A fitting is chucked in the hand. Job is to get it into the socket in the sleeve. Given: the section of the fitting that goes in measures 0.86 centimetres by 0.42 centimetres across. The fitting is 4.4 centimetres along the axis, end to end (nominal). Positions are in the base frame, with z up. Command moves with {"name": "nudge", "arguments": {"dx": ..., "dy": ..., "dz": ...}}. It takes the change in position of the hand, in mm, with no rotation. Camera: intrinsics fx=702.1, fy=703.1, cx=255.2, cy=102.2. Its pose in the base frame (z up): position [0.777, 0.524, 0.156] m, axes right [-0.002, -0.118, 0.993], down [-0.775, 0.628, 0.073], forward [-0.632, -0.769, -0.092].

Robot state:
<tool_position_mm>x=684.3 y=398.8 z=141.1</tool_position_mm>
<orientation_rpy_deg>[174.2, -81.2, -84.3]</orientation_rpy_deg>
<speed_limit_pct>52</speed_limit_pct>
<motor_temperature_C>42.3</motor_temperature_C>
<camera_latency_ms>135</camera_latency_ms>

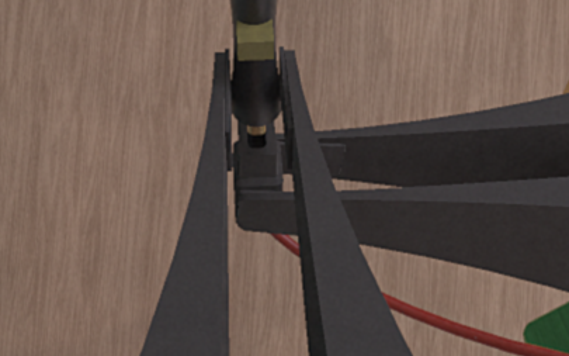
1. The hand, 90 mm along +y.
{"name": "nudge", "arguments": {"dx": 0.0, "dy": 90.0, "dz": 0.0}}

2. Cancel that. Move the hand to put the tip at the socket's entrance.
{"name": "nudge", "arguments": {"dx": -3.8, "dy": 0.1, "dz": 0.1}}
